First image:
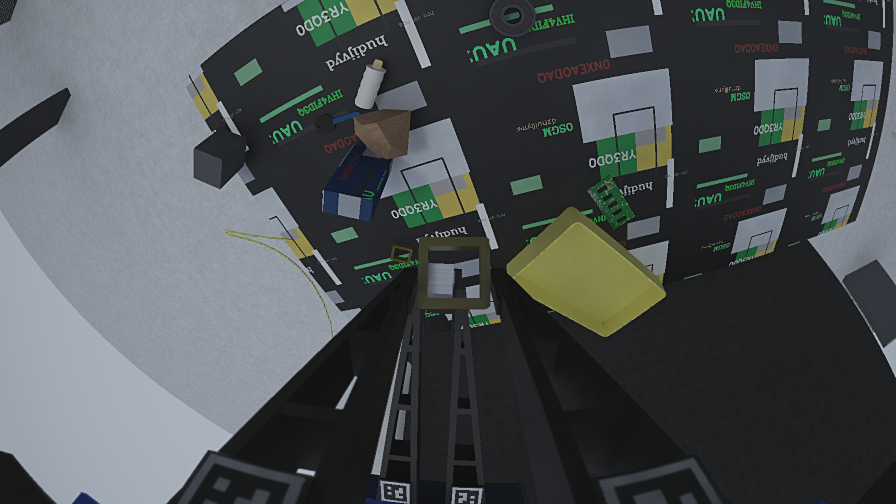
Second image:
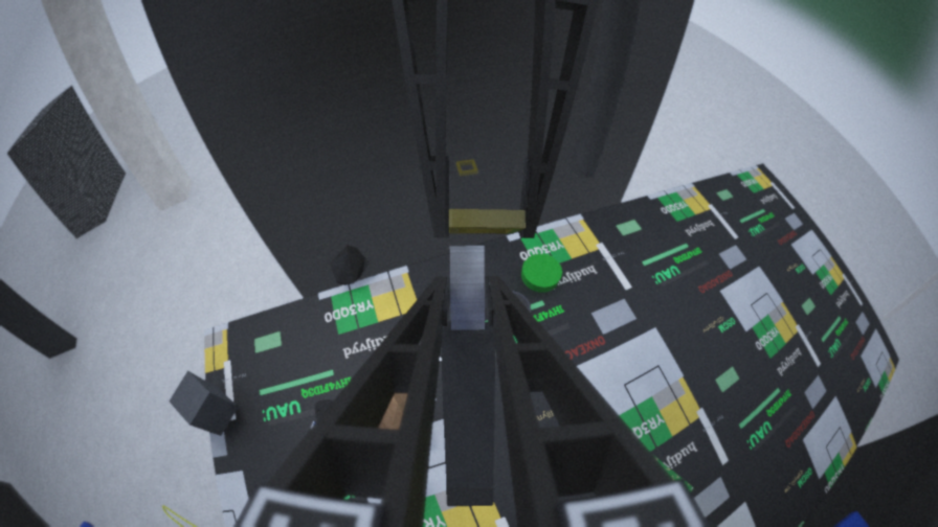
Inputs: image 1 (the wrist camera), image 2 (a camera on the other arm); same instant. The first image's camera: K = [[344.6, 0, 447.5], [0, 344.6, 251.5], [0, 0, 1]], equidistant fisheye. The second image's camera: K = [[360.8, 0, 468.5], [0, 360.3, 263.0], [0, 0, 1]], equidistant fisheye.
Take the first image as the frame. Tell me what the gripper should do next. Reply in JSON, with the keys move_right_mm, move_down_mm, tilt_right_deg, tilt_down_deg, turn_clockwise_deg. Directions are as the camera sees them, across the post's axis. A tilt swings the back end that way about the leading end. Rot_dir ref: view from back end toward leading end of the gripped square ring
{"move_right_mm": -6.7, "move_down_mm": 0.6, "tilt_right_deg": -1, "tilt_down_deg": 2, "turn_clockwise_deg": 2}
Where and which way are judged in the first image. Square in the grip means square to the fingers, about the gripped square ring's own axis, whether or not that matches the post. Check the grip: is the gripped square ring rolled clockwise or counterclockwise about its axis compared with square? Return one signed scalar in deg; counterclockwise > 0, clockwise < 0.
0
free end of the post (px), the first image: (437, 278)
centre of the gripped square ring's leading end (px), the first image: (454, 274)
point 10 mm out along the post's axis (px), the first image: (436, 274)
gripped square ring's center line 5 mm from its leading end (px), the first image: (454, 272)
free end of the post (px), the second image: (466, 246)
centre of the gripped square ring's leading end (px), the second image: (484, 231)
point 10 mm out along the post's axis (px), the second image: (466, 219)
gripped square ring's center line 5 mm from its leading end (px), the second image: (484, 218)
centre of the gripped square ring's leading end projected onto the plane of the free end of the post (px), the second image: (484, 246)
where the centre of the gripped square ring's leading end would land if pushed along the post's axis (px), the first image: (454, 276)
